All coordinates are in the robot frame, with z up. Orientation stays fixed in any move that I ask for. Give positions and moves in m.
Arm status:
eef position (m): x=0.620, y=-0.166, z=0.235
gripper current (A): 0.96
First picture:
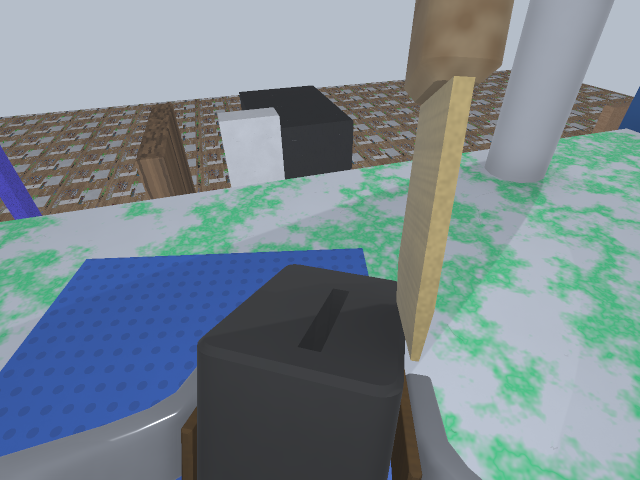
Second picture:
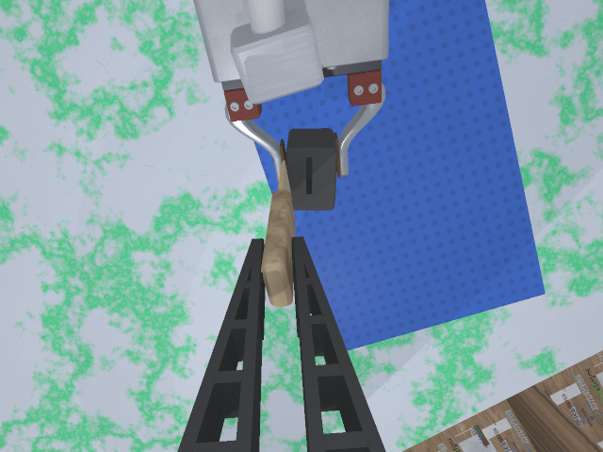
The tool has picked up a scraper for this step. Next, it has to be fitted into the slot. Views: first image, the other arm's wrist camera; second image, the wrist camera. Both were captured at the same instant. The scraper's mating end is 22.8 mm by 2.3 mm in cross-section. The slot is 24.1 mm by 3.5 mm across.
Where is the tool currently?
x=0.620, y=-0.166, z=0.235
